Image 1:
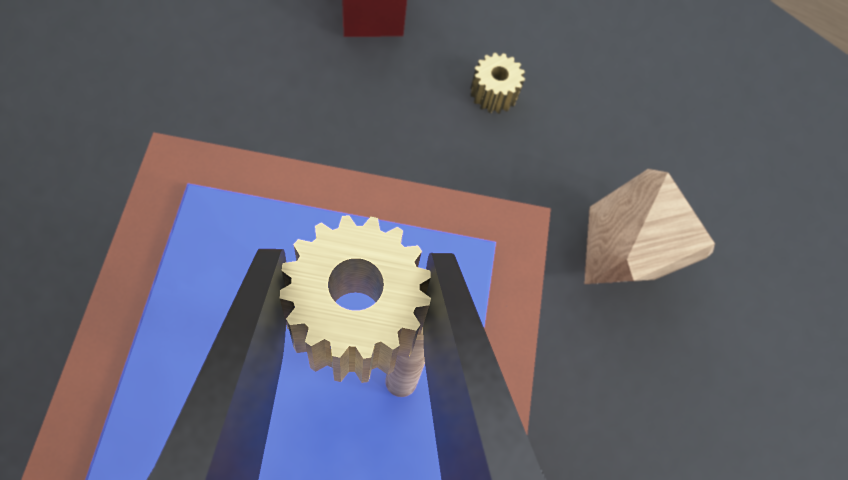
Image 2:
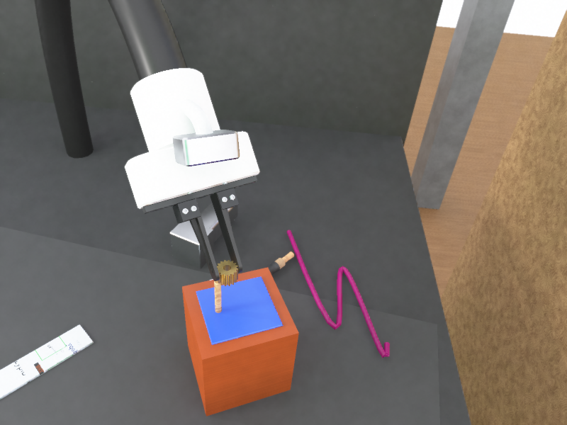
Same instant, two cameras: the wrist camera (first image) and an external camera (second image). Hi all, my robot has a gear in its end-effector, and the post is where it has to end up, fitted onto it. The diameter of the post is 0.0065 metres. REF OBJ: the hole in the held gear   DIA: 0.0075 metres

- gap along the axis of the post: 0.2 mm
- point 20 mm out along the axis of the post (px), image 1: [432, 271]
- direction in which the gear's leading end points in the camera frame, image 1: [-0.09, 0.41, 0.91]
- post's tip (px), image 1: [419, 318]
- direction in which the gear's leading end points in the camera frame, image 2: [-0.07, 0.77, 0.64]
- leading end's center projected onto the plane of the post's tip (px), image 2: [227, 278]
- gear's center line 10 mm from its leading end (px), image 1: [355, 294]
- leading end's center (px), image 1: [355, 315]
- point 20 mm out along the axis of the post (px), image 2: [217, 266]
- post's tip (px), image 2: [217, 281]
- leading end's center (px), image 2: [227, 278]
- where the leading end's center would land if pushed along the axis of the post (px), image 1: [355, 316]
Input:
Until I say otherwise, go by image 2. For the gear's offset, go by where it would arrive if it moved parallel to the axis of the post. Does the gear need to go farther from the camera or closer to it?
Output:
Closer to the camera, by 3.9 mm.
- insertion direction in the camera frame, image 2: [-0.07, 0.77, 0.64]
